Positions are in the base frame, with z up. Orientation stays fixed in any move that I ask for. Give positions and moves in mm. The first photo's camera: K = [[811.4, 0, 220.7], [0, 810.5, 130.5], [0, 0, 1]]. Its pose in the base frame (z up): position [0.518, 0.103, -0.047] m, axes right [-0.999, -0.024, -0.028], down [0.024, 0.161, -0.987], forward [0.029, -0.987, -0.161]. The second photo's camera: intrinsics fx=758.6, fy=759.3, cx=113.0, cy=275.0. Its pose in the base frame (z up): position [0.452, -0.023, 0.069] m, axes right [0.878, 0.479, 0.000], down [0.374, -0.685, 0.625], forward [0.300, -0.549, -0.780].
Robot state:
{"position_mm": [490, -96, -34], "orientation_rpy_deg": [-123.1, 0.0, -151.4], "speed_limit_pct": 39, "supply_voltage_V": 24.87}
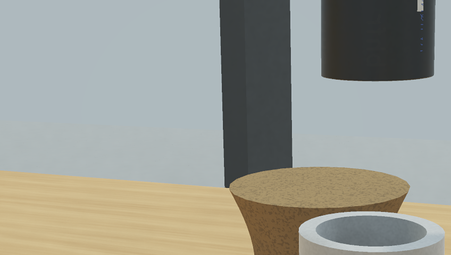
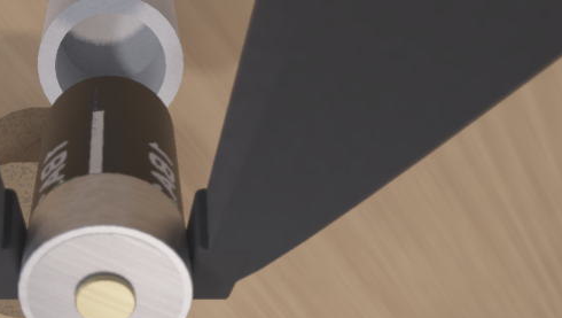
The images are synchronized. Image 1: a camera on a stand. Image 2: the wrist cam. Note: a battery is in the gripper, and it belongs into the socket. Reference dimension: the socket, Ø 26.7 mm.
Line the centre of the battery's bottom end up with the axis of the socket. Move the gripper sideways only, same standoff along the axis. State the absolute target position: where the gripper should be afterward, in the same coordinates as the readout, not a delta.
[491, -98, -34]
